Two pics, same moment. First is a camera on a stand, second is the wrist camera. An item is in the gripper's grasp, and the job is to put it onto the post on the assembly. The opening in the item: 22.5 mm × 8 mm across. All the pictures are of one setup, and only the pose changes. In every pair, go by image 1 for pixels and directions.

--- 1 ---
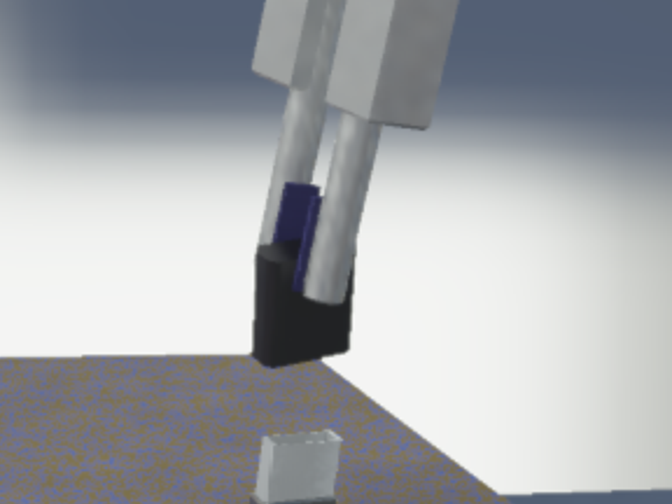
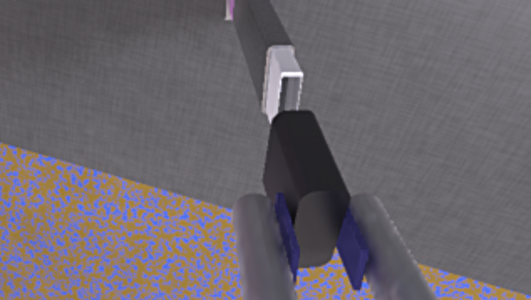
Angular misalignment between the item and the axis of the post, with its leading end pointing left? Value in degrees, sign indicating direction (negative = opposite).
-5
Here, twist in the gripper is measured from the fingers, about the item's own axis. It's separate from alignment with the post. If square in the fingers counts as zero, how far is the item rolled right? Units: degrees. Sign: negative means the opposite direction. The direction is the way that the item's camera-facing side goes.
-1
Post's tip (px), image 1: x=302, y=438
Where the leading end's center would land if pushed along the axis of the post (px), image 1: x=289, y=432
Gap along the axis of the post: 22.5 mm

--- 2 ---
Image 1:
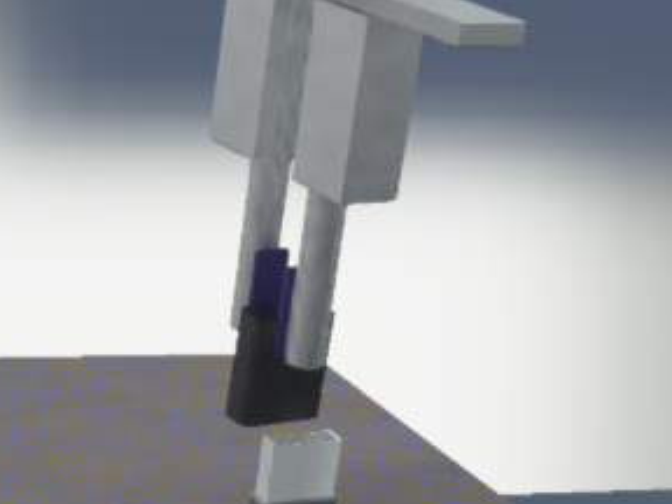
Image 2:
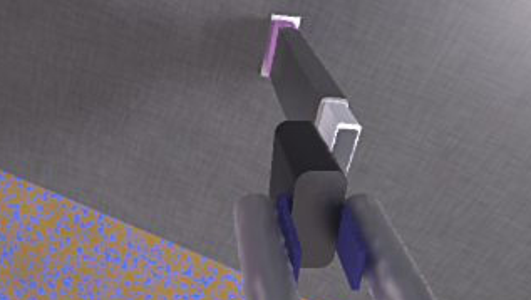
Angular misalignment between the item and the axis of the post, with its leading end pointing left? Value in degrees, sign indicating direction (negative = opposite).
1
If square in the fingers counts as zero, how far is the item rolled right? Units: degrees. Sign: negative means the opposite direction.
0
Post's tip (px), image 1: x=302, y=438
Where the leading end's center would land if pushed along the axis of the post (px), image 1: x=271, y=419
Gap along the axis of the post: 1.4 mm

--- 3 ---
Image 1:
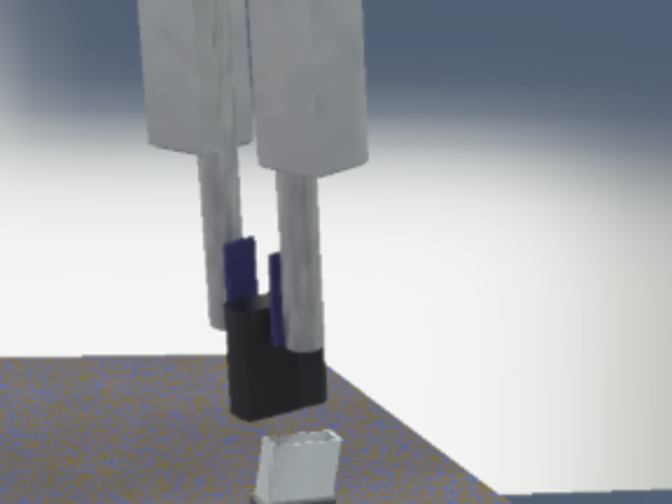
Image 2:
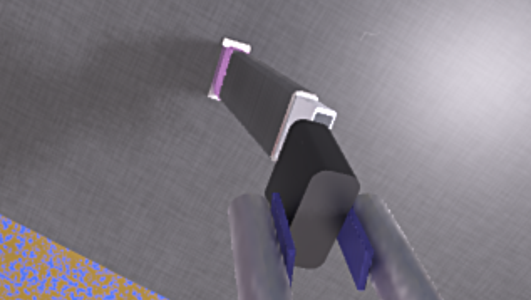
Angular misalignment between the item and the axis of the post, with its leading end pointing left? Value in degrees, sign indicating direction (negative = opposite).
-11
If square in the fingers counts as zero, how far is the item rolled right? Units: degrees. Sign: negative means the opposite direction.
-15
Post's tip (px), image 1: x=302, y=438
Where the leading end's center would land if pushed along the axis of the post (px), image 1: x=275, y=431
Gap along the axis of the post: 6.9 mm

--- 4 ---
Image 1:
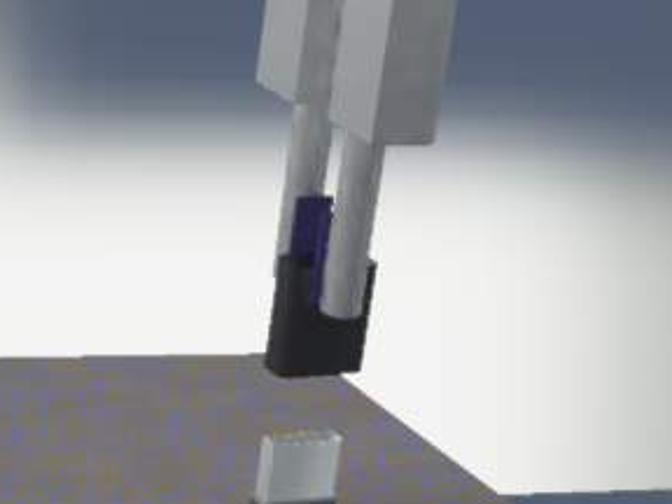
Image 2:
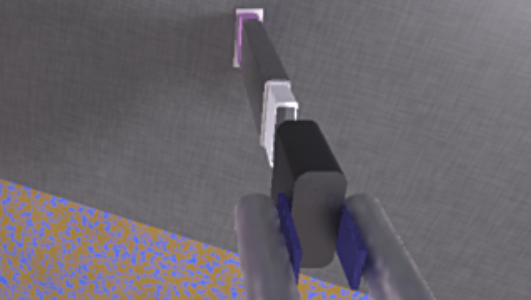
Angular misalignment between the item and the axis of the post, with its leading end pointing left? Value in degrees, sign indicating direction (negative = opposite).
0
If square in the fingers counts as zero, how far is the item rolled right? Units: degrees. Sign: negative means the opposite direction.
0
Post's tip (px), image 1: x=302, y=438
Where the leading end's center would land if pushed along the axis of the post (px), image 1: x=302, y=438
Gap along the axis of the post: 19.6 mm

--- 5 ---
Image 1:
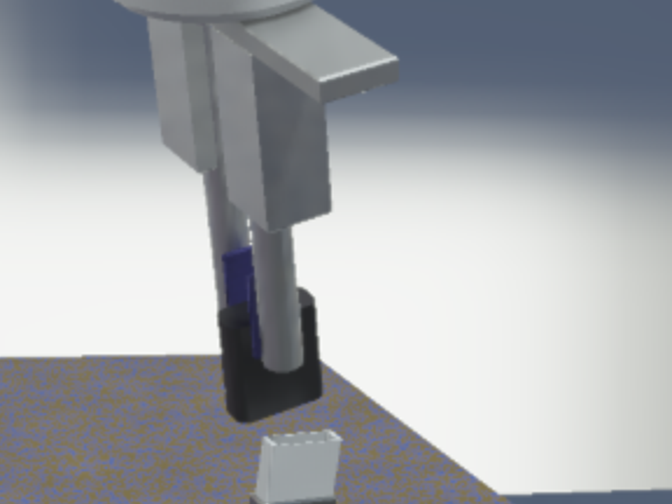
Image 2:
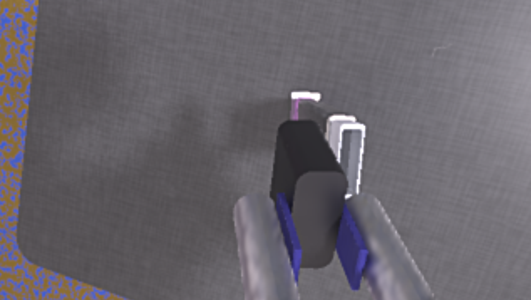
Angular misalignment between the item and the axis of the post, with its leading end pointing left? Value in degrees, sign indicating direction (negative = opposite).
-11
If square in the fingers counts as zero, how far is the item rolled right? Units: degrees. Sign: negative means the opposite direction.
-1
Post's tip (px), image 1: x=302, y=438
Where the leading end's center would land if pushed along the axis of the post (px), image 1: x=273, y=415
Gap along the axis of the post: 4.0 mm
